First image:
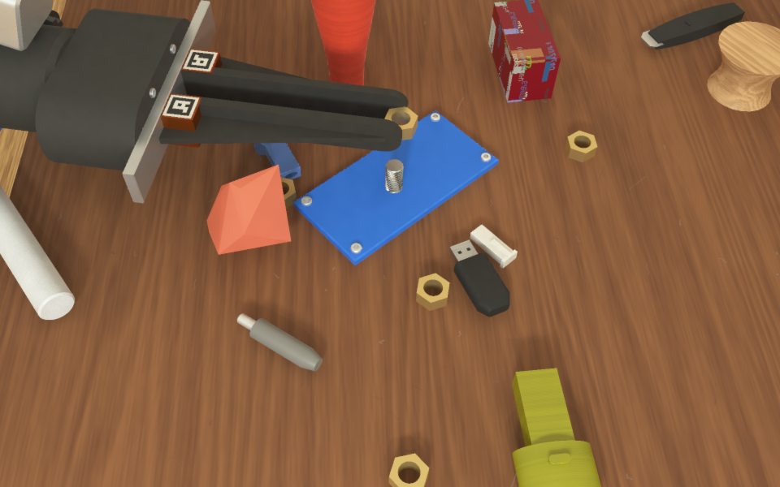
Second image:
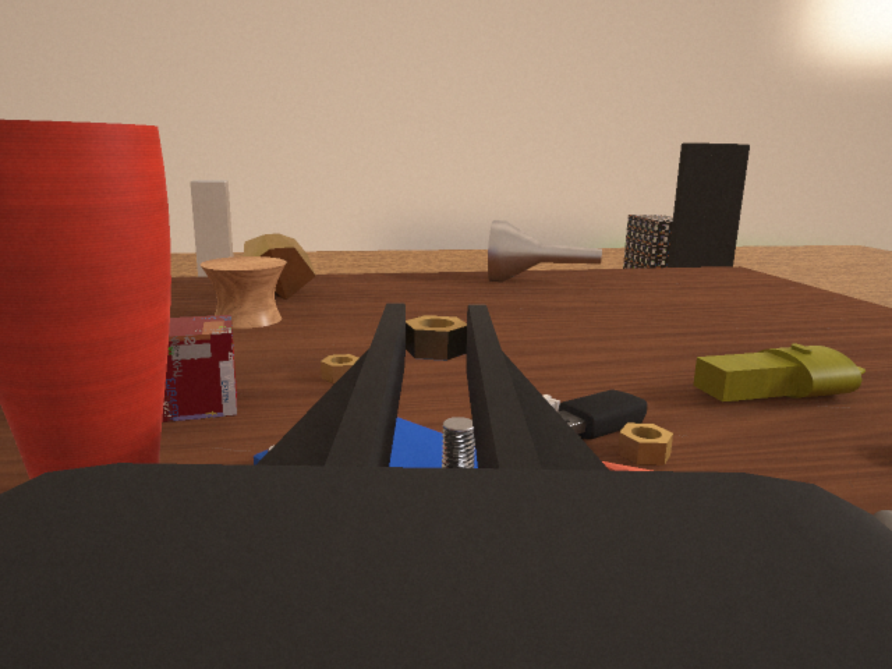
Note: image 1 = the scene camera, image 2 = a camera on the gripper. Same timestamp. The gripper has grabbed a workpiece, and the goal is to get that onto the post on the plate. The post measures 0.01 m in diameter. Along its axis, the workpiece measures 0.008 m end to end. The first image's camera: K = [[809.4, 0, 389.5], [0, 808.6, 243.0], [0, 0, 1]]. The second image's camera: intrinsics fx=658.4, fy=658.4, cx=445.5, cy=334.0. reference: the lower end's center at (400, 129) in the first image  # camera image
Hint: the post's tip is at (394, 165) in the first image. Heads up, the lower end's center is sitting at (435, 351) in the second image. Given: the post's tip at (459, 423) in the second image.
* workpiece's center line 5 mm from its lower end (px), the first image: (400, 122)
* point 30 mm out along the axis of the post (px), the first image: (395, 127)
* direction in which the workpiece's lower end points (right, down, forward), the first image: [-0.01, 0.59, 0.81]
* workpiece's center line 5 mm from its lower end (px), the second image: (436, 334)
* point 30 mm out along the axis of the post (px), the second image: (462, 324)
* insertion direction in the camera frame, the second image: [-0.02, 0.96, 0.27]
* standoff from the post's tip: 21.3 mm
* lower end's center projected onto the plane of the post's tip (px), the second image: (434, 420)
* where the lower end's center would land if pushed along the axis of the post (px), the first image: (399, 156)

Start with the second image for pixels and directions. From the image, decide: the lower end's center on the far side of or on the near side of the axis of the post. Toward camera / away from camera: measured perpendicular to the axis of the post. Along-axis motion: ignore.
far side

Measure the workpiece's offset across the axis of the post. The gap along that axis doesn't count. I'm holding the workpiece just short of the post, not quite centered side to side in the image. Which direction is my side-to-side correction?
Rightward.

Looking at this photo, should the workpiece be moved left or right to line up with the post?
It should be moved right.

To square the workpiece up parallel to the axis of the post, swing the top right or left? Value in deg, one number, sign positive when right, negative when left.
0
